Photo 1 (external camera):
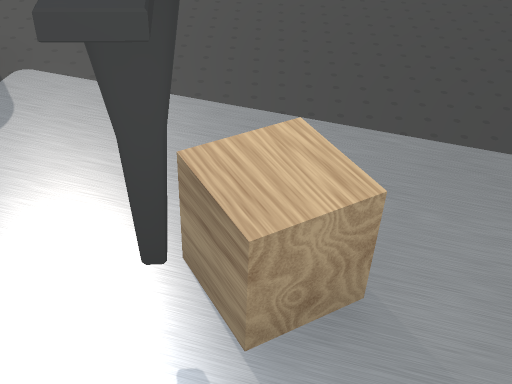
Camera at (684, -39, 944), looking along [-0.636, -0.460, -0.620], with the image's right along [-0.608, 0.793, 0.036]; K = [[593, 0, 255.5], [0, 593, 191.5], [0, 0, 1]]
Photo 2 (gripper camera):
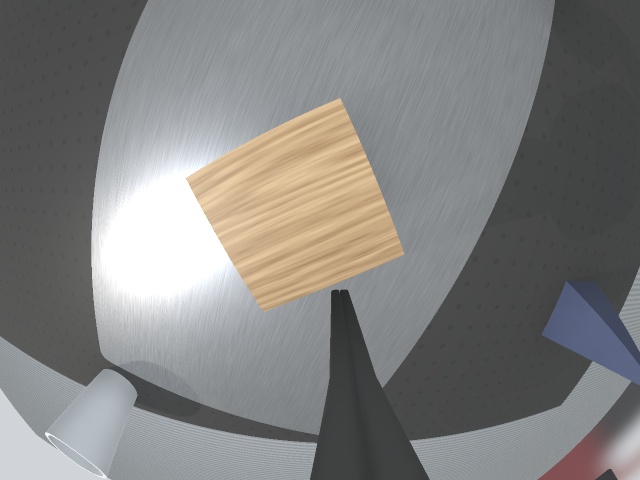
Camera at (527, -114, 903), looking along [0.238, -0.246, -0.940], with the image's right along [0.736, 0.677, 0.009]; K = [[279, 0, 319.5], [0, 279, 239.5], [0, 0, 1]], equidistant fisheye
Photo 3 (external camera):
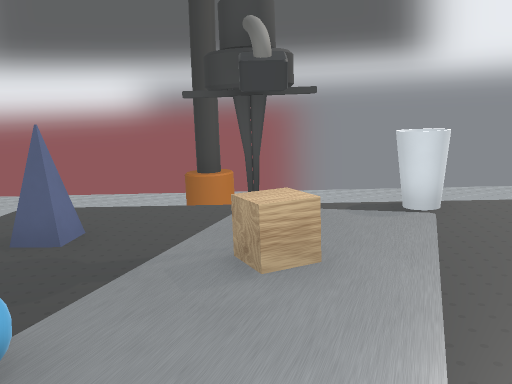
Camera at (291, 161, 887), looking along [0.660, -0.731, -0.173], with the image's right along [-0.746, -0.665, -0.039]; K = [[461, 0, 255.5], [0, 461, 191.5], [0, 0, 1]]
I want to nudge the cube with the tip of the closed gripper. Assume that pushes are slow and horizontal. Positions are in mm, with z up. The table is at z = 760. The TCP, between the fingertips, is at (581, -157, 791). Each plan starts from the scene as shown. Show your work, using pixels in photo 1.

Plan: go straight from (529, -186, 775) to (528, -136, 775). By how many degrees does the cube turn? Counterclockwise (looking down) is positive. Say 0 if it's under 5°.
Center of mass: (274, 227)
Path: (194, 193) to (283, 239)
Looking along the push, its line passes 9 mm left of the center of mass.
Pushing on the left turns it clockwise.
Answer: -24

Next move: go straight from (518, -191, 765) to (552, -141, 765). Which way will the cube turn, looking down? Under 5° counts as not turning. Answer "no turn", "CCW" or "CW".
Center of mass: (274, 227)
Path: (201, 192) to (237, 282)
Looking along the push, its line passes 16 mm right of the center of mass.
Pushing on the right turns it counterclockwise.
Answer: CCW
